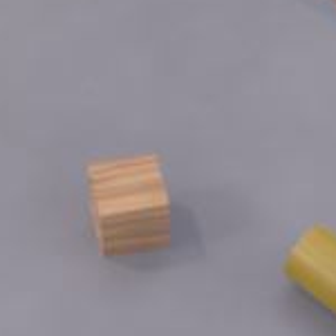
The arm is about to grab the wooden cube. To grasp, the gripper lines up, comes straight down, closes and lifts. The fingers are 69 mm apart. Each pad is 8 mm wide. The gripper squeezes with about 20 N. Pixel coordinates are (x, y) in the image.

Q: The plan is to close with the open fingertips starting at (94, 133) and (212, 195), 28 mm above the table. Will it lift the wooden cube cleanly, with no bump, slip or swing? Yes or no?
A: No
